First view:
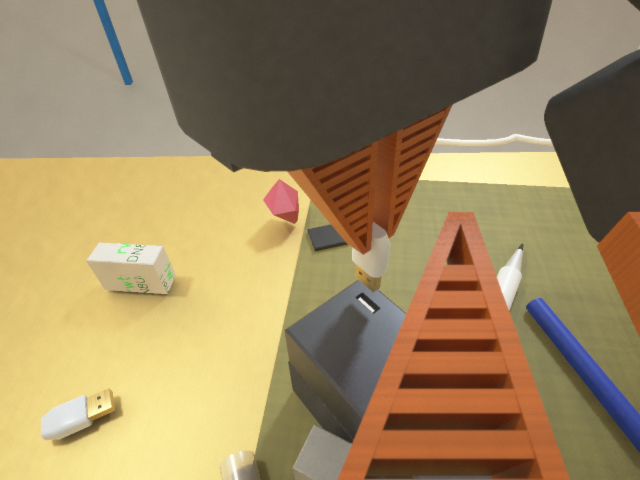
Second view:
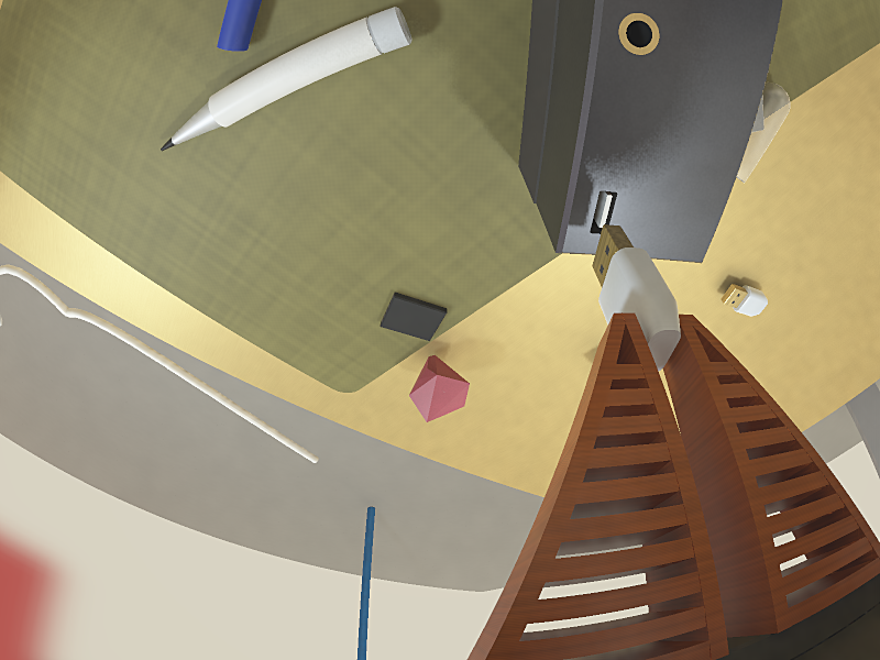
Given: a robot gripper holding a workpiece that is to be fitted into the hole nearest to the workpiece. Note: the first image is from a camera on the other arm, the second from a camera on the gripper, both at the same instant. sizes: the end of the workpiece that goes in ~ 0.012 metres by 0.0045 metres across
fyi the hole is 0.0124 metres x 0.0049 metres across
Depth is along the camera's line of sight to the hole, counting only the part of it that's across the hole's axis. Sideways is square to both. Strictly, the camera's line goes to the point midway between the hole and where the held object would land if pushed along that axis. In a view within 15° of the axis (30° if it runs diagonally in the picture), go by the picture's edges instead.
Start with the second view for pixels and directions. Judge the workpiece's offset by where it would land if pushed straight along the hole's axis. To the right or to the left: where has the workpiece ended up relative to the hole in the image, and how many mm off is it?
To the left, 3.6 mm

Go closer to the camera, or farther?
Closer.

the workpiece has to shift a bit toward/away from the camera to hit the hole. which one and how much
toward, 1.2 mm

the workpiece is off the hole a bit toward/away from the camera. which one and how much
away, 1.2 mm
